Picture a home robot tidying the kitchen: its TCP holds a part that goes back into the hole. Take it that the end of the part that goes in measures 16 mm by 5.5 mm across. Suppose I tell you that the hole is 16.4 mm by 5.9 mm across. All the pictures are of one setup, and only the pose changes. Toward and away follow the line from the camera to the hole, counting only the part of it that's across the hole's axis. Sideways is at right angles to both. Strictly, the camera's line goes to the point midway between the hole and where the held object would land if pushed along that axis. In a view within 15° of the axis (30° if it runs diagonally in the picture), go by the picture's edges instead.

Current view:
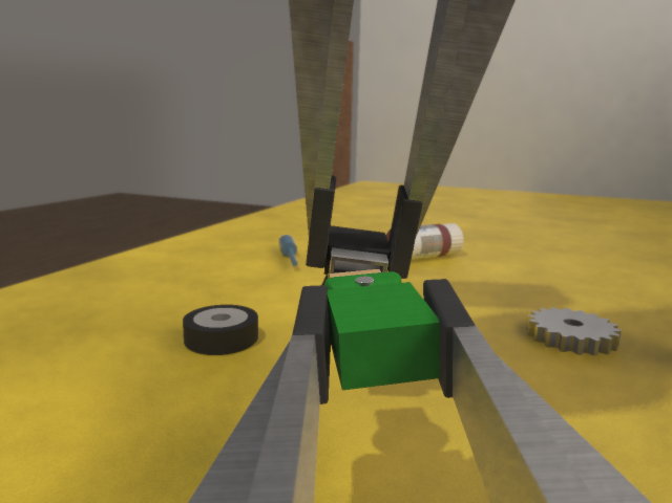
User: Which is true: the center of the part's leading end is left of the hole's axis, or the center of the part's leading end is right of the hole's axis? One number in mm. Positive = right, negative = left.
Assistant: -1

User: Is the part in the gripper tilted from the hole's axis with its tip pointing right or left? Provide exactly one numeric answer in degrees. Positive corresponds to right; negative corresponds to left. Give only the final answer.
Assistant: -7.6

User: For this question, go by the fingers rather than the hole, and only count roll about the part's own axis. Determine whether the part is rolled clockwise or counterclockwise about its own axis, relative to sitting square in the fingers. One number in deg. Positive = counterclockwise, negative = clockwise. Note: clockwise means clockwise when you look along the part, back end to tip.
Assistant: 0.0

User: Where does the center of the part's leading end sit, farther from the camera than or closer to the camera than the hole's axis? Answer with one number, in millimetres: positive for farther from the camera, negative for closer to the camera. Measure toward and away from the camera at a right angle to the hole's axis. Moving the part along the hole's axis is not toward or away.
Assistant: -1

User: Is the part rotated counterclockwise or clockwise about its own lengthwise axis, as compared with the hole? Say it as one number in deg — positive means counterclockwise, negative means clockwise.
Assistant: 10.7

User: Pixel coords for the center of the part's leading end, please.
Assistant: (354, 279)

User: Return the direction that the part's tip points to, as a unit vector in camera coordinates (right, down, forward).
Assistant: [-0.14, -0.27, 0.95]

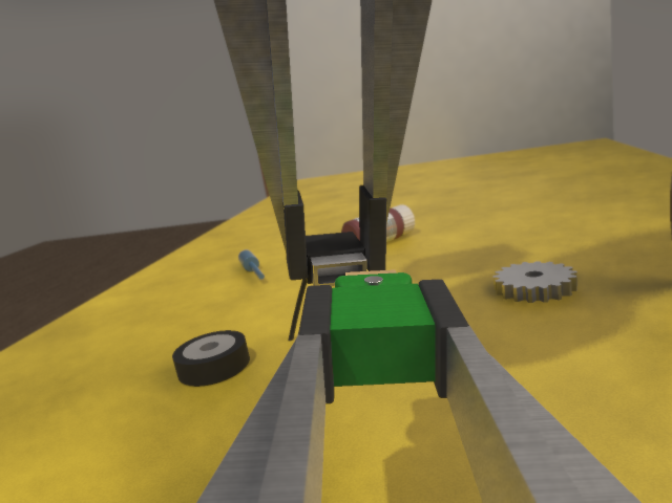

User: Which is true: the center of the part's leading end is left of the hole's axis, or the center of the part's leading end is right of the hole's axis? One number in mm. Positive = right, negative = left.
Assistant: 8

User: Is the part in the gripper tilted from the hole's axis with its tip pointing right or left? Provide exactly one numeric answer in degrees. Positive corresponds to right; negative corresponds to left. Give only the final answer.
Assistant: 8.2

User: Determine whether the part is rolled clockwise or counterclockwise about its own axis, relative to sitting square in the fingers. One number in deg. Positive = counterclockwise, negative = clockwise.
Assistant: 0.0

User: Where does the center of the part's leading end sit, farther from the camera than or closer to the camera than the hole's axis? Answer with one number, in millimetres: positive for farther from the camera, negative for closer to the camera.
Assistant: -1

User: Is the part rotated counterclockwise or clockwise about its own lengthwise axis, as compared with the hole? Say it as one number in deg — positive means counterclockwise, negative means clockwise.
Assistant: 0.3

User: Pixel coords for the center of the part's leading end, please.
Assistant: (370, 278)

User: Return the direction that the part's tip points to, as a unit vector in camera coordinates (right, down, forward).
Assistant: [-0.01, -0.27, 0.96]

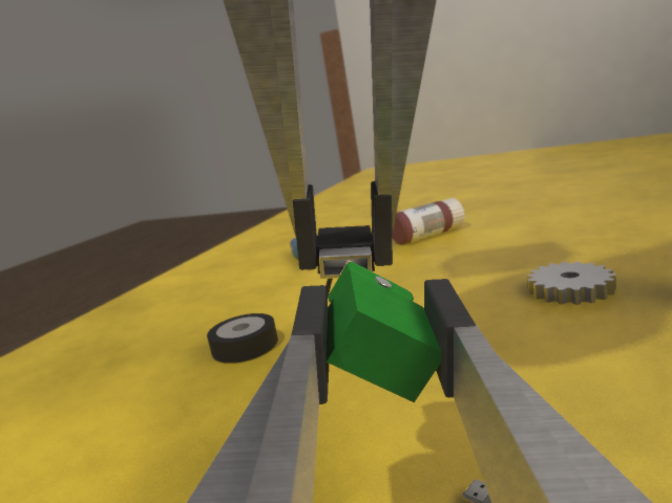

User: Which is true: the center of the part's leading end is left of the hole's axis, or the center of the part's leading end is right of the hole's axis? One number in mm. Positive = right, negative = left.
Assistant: 7

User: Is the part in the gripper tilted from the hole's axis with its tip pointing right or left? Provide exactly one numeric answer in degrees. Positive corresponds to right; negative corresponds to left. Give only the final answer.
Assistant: -2.5

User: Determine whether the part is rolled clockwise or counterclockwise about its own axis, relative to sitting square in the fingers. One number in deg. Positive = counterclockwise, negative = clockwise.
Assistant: -31.9

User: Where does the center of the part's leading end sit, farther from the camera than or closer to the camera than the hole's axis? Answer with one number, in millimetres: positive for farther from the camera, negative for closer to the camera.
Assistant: -5

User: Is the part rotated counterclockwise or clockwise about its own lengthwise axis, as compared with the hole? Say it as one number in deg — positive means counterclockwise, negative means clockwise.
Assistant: -31.9

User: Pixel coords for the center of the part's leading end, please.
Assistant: (365, 277)

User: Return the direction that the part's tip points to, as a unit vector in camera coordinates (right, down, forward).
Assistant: [-0.05, -0.29, 0.96]

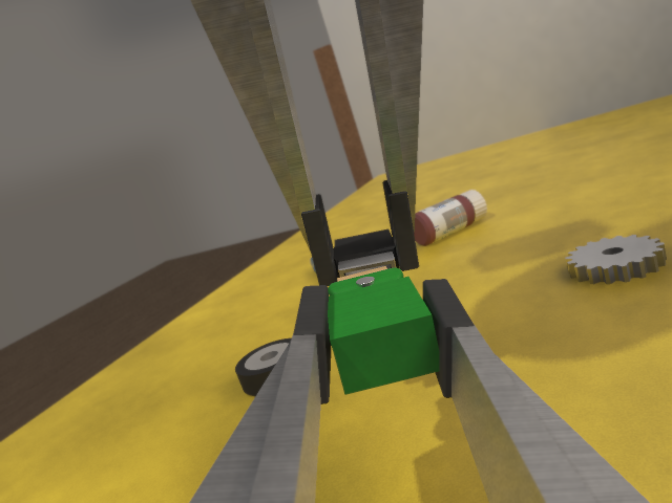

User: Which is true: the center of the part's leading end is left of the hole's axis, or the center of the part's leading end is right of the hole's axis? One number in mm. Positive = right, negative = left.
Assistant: -2

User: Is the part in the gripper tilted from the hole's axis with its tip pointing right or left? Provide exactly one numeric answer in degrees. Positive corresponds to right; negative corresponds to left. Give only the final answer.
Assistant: -3.7

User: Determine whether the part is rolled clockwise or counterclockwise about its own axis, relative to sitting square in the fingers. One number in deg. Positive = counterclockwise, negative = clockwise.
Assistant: 10.4

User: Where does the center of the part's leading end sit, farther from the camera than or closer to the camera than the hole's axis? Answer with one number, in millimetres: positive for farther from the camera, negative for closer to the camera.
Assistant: -3

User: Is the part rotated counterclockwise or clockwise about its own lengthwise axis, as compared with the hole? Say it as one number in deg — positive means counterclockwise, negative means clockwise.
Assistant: 1.8

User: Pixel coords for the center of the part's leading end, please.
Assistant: (363, 279)

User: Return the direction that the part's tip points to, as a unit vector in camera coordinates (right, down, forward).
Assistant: [-0.07, -0.26, 0.96]

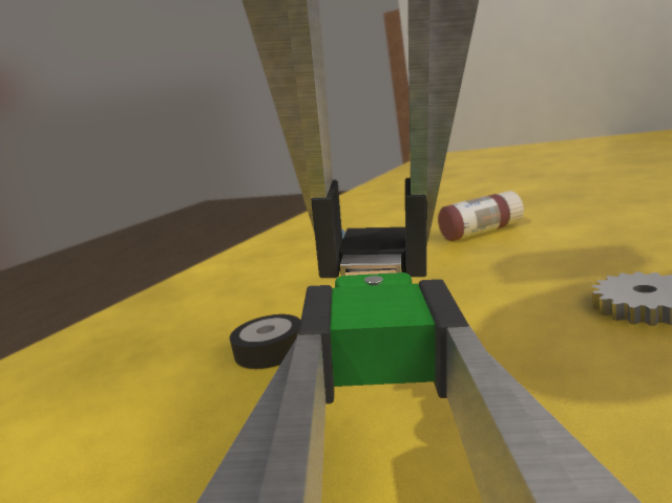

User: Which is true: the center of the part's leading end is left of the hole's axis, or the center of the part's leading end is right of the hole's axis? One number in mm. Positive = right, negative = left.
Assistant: 0

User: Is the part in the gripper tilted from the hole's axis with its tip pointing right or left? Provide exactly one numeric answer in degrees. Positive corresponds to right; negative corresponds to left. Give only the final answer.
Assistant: -6.2

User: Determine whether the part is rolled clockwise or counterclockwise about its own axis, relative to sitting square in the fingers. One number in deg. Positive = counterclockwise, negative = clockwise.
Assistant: 0.0

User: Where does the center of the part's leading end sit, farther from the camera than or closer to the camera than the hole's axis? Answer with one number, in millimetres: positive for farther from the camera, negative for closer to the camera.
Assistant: 0

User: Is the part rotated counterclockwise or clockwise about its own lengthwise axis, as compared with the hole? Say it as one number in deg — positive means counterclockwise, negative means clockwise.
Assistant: 0.0

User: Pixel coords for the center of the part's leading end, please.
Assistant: (370, 278)

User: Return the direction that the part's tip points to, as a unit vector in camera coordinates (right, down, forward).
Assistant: [-0.01, -0.27, 0.96]

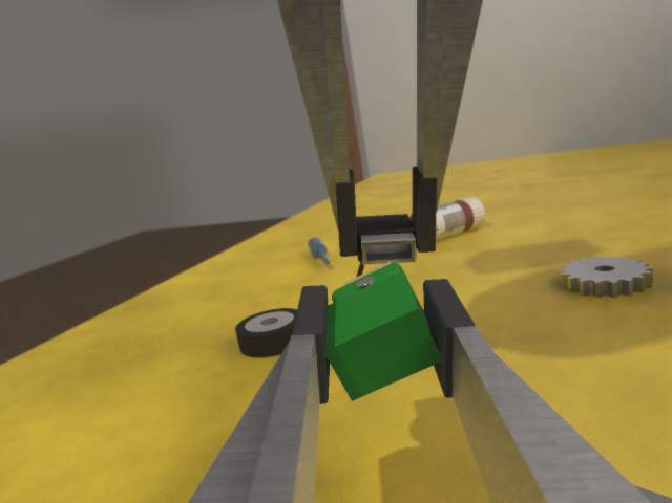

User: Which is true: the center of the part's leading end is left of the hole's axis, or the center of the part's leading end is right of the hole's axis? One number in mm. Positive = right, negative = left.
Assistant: -8

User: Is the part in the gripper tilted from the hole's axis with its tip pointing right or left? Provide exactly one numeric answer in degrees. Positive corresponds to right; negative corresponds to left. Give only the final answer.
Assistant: 0.0

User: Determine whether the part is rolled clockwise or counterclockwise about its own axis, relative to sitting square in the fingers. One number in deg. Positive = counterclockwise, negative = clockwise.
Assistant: 23.6

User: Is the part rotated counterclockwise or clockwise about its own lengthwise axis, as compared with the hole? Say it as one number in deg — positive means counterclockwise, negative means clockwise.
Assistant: 23.6

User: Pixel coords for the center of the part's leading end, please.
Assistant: (370, 278)

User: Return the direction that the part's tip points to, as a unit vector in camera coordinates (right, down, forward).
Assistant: [-0.01, -0.27, 0.96]

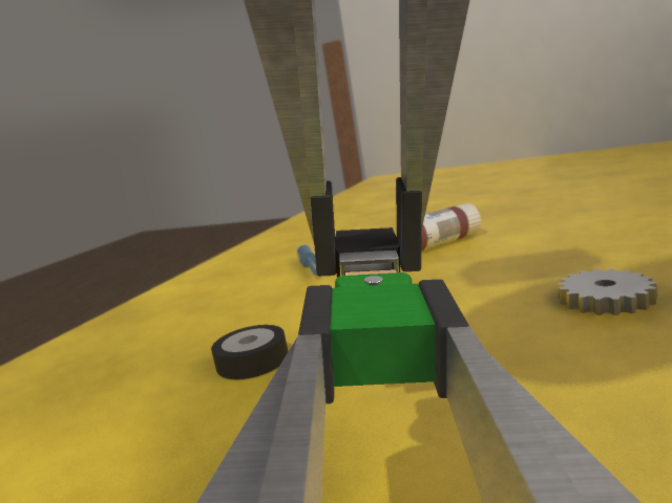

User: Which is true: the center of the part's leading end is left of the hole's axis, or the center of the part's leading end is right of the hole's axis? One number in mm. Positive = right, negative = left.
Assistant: 0

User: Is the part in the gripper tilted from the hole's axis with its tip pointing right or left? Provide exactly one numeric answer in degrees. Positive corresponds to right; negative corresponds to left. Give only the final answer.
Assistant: 0.0

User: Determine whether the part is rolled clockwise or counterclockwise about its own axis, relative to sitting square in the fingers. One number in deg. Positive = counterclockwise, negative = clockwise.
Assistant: 0.0

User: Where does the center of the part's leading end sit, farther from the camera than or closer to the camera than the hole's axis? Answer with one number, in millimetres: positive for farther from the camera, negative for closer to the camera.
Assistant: 0

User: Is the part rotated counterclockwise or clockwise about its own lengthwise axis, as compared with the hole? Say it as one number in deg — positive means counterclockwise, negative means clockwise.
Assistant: 0.0

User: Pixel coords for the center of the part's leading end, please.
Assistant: (370, 278)

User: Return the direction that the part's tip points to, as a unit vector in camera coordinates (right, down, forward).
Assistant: [-0.01, -0.27, 0.96]

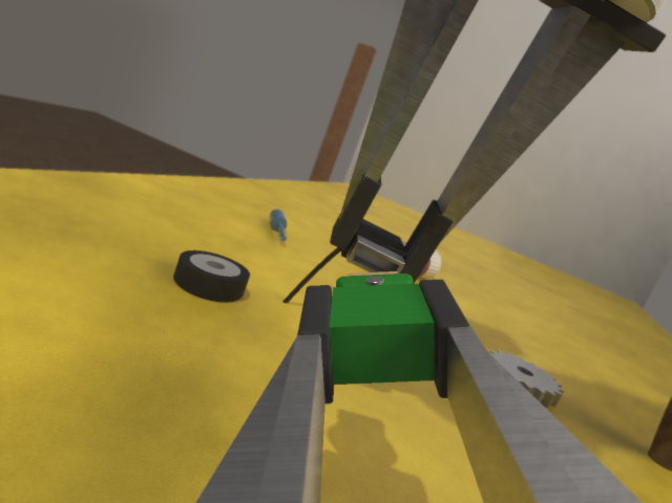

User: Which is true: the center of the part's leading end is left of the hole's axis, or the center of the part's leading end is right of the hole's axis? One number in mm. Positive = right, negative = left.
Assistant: -2

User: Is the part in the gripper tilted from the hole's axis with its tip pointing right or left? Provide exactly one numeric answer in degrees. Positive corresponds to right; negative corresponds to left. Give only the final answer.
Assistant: 0.6

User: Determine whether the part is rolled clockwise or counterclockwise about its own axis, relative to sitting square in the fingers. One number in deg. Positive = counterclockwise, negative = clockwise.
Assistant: 0.0

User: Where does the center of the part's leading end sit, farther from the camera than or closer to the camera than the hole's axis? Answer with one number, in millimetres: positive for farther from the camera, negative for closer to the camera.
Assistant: -2

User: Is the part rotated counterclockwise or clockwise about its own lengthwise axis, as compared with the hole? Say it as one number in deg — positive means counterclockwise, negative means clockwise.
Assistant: 29.9

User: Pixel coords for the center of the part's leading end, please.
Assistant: (372, 280)

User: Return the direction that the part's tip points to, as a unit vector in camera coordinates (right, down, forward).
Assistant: [0.01, -0.25, 0.97]
